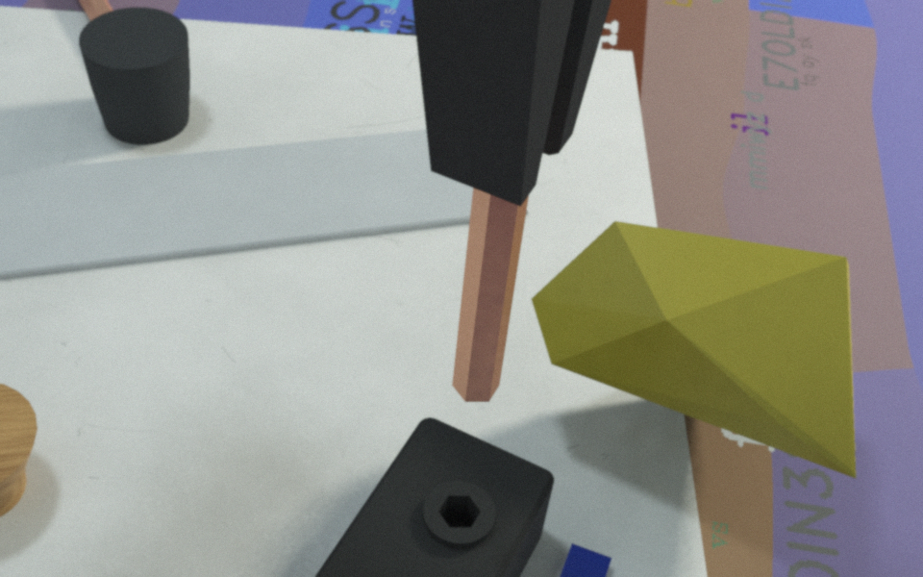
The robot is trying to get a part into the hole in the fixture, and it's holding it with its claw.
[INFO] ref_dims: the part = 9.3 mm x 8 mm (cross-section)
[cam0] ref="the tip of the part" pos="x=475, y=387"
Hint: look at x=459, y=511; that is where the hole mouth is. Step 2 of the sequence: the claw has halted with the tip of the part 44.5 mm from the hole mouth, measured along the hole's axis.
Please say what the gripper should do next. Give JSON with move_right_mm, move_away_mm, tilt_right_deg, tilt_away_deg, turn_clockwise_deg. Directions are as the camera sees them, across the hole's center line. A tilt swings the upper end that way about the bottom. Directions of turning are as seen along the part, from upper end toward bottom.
{"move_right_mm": 0.1, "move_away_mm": 0.0, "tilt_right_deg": 0, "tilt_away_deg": 0, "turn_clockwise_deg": 0}

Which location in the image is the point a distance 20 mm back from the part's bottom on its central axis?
x=484, y=319

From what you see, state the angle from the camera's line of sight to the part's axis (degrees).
39

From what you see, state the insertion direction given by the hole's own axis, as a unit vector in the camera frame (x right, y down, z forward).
[-0.07, 0.69, 0.72]

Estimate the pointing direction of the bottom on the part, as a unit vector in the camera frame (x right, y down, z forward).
[-0.07, 0.68, 0.73]

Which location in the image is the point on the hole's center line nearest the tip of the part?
x=475, y=387

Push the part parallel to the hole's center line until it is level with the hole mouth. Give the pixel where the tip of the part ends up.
x=459, y=511
